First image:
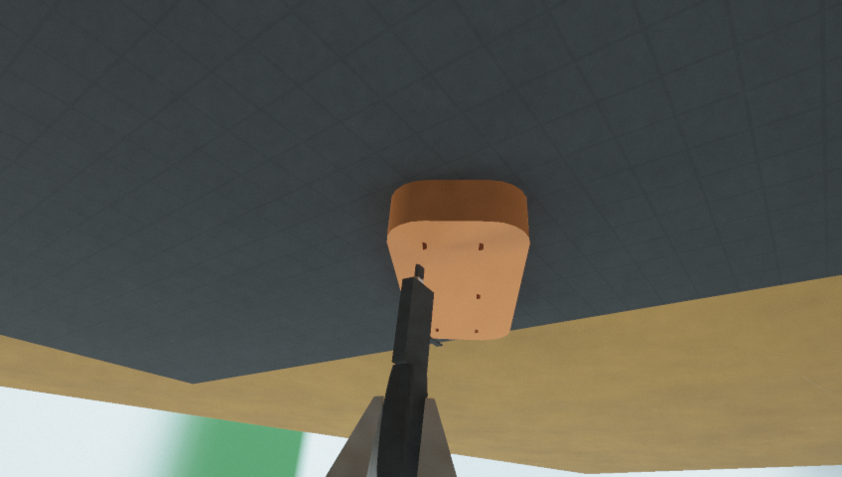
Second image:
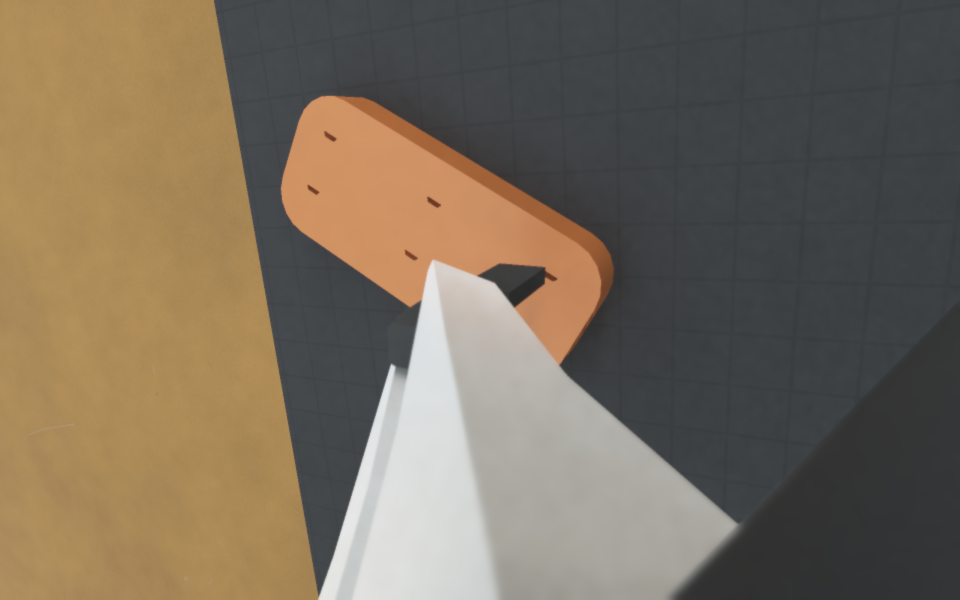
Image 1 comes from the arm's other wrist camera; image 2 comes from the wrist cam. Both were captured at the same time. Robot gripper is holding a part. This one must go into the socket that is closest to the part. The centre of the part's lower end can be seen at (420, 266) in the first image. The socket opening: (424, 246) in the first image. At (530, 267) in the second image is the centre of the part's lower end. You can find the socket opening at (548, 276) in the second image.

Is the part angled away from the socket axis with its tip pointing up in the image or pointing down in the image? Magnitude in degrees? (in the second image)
down, 1 degree
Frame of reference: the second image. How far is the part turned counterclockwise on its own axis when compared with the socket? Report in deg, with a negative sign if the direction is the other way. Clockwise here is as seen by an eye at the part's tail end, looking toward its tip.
28
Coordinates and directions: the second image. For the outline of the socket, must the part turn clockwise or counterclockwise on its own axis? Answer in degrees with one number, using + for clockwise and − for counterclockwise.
28
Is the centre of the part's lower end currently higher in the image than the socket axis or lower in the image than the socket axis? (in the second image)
higher
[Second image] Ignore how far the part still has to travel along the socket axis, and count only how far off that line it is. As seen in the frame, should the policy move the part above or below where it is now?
Below
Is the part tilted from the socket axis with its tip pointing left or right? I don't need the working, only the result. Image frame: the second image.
left
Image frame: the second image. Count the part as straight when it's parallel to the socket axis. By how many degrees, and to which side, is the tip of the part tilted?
2° to the left
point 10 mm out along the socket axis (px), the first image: (422, 278)
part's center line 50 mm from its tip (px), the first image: (399, 459)
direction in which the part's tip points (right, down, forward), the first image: [0.09, -0.84, 0.53]
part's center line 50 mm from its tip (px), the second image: (430, 333)
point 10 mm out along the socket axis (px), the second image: (534, 286)
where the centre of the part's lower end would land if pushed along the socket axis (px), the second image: (537, 263)
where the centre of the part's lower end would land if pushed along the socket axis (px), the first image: (421, 252)
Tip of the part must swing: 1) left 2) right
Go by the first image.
1
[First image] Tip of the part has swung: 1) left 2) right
2
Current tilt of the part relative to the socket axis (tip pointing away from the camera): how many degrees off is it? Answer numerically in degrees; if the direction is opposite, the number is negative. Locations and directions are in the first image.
1
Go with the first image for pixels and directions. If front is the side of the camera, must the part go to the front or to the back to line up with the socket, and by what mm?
To the front, 4 mm.
